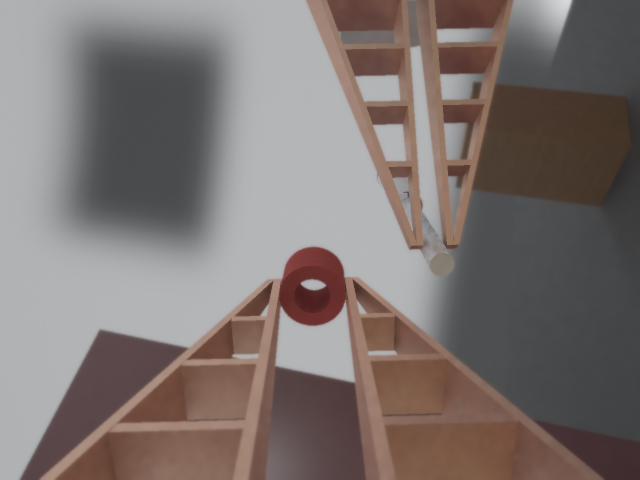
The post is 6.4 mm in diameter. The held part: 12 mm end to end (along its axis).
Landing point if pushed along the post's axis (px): (313, 265)
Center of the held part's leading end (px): (314, 274)
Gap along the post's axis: 0.006 m
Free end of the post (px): (442, 264)
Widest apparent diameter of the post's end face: 25 px
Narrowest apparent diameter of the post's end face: 23 px
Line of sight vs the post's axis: 26°
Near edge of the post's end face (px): (439, 253)
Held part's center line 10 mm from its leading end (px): (312, 292)

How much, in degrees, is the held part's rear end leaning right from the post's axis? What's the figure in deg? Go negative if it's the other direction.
-2

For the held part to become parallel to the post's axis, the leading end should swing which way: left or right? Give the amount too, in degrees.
Left, 2°
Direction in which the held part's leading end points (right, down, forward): [0.02, -0.34, 0.94]
